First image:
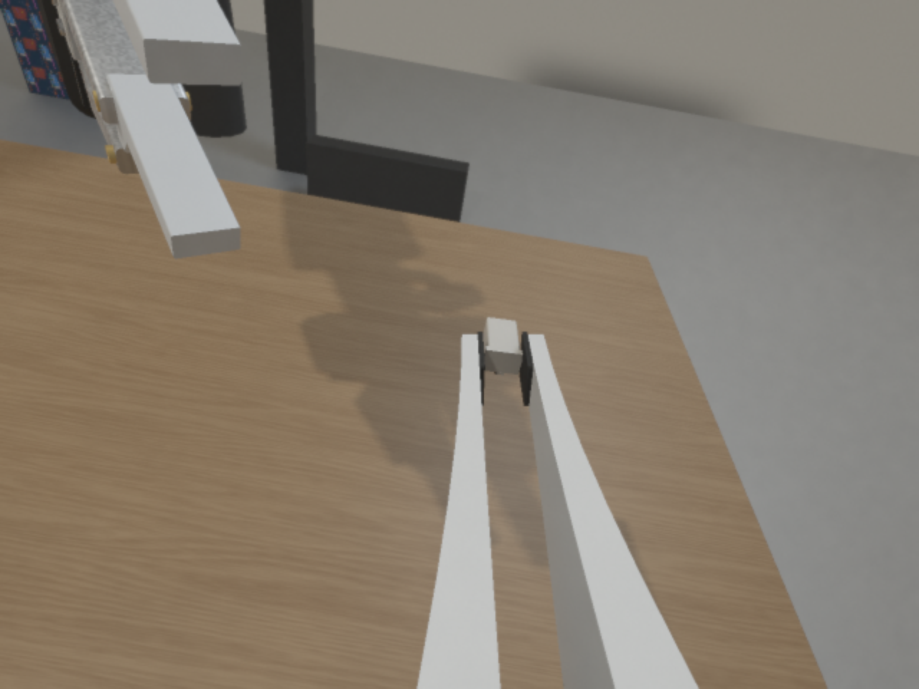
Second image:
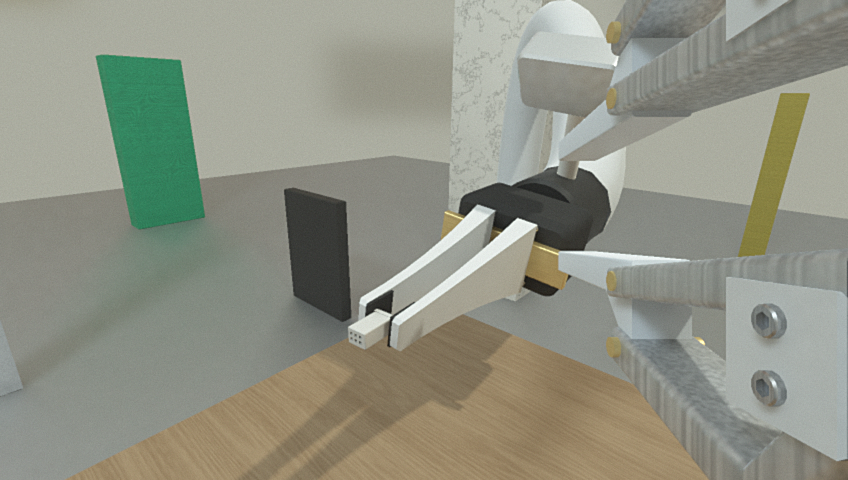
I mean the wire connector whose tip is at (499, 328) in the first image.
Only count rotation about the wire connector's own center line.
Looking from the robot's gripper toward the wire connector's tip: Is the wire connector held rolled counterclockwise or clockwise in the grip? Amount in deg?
Clockwise, 8 degrees
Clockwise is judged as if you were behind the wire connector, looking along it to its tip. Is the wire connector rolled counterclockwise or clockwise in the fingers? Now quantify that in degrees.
Clockwise, 8 degrees
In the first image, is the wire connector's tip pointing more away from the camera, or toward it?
Away
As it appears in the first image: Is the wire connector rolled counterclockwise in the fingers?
No
